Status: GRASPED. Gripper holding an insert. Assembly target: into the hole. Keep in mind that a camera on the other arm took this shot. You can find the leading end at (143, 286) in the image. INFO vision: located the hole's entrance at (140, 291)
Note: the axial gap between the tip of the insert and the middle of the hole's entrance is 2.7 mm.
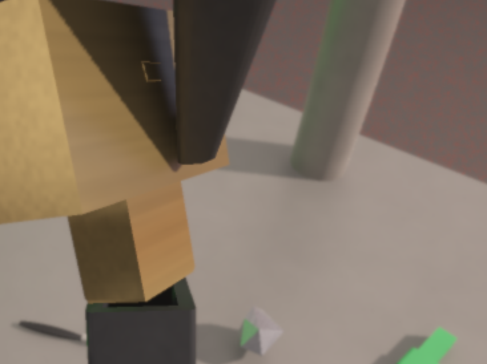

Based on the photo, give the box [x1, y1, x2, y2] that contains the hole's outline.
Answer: [102, 278, 178, 307]

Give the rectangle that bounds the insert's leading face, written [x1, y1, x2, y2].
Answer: [88, 271, 193, 303]

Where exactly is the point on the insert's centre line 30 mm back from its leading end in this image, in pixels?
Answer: (100, 60)

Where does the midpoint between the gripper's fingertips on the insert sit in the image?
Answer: (101, 161)

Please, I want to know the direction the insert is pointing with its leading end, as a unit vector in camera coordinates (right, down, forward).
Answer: [0.18, 0.95, 0.25]

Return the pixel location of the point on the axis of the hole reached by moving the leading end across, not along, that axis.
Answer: (139, 274)

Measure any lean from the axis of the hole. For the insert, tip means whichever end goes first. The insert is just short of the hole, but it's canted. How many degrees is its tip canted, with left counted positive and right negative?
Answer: -9°

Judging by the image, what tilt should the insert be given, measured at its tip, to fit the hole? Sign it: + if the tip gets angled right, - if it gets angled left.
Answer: -9°

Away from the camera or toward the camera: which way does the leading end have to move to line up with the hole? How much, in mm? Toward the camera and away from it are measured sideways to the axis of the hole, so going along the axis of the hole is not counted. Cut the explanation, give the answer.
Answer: away, 7.5 mm

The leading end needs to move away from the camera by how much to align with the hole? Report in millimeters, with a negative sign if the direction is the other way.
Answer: +7.5

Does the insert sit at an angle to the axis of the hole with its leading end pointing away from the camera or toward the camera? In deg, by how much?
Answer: toward, 1°

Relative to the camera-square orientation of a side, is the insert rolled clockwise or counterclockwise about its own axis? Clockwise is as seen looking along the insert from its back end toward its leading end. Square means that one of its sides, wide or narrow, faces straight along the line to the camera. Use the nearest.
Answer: clockwise

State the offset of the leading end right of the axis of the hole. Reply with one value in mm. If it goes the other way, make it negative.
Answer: +0.5

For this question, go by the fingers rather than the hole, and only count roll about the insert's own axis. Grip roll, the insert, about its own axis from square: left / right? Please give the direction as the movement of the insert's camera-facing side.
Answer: left

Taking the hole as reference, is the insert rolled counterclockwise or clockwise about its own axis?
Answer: clockwise

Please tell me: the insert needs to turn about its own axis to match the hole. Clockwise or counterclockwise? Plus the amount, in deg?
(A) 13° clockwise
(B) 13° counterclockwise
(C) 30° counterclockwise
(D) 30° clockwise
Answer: C
